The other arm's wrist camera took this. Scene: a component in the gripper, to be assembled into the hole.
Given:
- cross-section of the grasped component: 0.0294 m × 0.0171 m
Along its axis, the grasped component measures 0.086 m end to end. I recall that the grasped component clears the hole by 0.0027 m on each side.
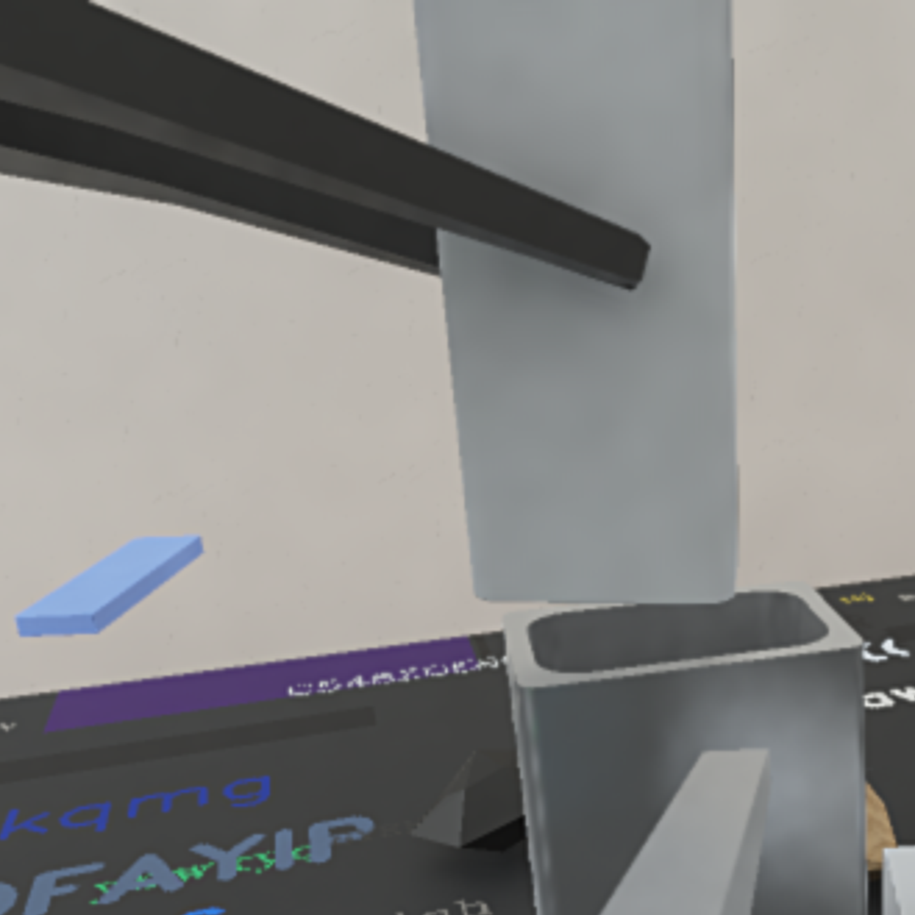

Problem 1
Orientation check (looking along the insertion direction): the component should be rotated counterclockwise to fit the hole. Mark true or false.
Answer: True
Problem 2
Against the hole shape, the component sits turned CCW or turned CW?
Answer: CW
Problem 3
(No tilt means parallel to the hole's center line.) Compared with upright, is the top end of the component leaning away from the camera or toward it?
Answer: toward
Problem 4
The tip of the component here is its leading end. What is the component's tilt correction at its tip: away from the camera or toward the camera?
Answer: The tip needs 5° toward the camera.
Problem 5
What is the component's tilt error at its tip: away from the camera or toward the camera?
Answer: The tip is off by 5° away from the camera.
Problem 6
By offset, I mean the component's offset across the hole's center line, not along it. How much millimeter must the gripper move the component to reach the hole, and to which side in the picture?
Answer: 7 mm to the right
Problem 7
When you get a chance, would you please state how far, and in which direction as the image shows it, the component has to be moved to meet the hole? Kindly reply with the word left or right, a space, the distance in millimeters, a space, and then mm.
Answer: right 7 mm
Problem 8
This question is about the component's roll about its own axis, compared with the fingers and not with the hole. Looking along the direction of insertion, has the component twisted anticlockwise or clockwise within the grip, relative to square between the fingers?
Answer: clockwise
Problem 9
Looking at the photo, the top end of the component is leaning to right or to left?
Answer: right
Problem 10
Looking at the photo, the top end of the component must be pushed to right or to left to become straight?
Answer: left
